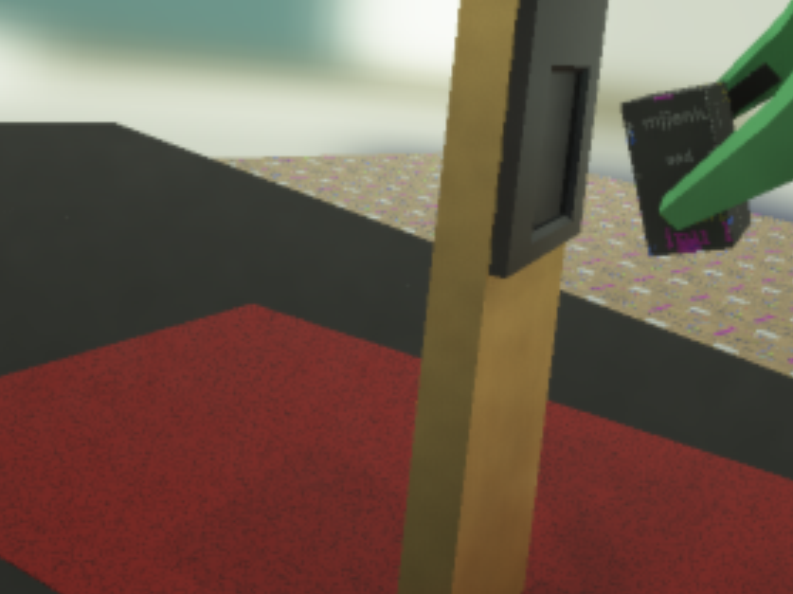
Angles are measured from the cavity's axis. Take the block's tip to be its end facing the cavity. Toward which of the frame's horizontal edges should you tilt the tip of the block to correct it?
Toward the top edge
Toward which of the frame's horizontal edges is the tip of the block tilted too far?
Toward the bottom edge
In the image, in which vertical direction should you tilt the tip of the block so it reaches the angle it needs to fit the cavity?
Up
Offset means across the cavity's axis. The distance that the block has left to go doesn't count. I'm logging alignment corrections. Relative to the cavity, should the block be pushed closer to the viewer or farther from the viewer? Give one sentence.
It should be pushed farther from the viewer.
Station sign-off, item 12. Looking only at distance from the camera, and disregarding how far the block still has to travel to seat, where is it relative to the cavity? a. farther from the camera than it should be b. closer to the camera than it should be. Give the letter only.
b
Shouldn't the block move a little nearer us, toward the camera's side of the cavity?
No
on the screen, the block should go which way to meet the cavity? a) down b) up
b
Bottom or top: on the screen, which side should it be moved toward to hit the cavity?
top
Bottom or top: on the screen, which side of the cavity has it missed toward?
bottom
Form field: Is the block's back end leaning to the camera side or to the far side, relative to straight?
The back end leans 6° to the camera side.
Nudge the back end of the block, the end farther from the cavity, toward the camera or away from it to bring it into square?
Away from it
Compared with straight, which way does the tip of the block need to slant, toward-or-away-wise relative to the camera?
Toward the camera
